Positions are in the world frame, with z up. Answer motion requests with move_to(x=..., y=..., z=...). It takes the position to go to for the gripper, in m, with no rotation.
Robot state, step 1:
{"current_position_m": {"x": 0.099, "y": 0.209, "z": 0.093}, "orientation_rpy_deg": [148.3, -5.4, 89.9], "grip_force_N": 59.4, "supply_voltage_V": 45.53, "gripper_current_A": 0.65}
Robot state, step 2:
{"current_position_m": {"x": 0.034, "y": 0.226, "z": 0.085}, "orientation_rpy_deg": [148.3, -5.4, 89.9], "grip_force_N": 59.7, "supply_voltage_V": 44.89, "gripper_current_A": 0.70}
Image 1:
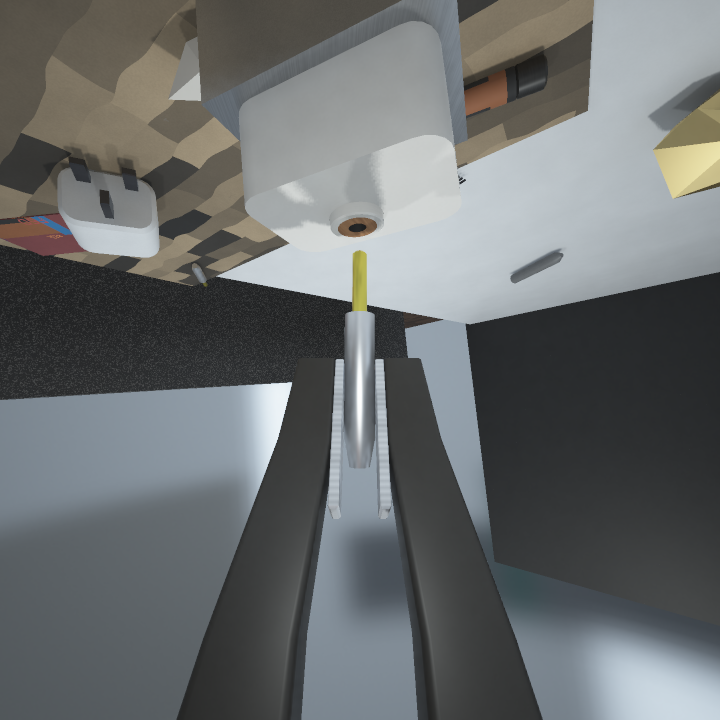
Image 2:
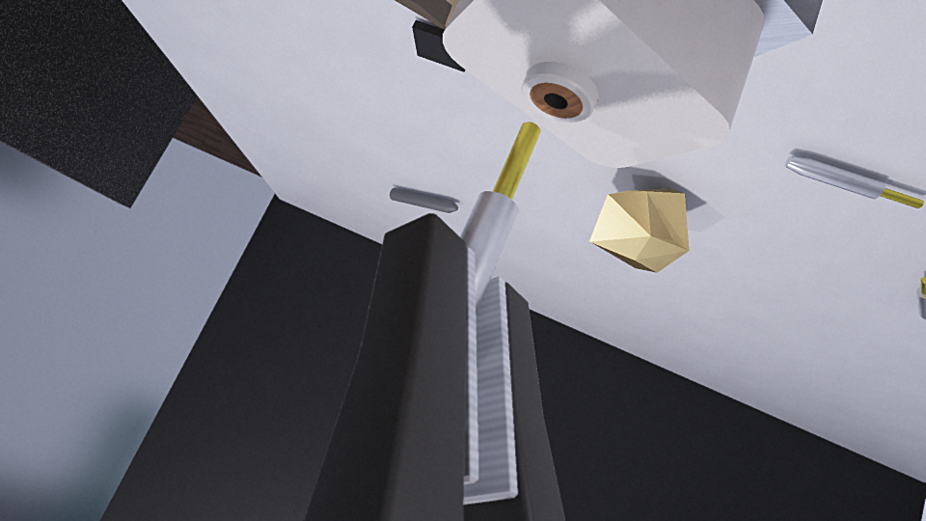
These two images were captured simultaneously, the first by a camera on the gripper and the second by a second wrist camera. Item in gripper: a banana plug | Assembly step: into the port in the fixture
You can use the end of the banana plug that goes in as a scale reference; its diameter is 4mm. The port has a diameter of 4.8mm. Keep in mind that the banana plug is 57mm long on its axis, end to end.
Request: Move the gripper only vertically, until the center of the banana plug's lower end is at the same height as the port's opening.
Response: move_to(x=0.034, y=0.226, z=0.079)

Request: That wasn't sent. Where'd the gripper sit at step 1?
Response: {"x": 0.099, "y": 0.209, "z": 0.093}

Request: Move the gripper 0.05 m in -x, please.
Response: move_to(x=-0.016, y=0.226, z=0.085)
